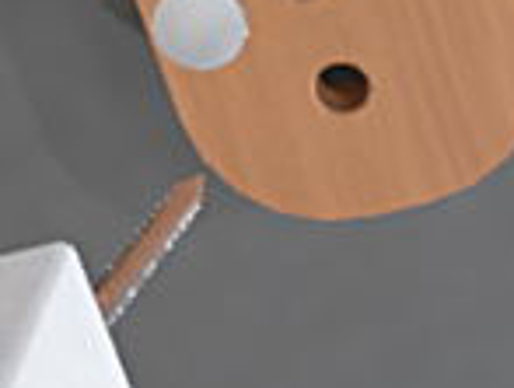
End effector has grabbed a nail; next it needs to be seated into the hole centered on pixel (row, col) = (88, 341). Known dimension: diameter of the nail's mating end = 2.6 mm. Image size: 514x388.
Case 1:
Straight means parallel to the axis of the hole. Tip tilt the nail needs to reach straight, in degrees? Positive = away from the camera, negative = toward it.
-3°
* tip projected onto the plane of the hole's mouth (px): (220, 110)
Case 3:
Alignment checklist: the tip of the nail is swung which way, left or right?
right
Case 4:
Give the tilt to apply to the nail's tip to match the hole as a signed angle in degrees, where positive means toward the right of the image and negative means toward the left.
-12°
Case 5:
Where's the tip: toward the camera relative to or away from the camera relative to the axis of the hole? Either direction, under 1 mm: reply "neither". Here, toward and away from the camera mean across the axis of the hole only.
away
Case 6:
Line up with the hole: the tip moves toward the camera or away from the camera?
toward
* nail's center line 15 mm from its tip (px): (130, 267)
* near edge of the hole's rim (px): (346, 64)
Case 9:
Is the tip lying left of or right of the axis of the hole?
left
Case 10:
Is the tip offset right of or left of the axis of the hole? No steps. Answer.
left
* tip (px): (201, 176)
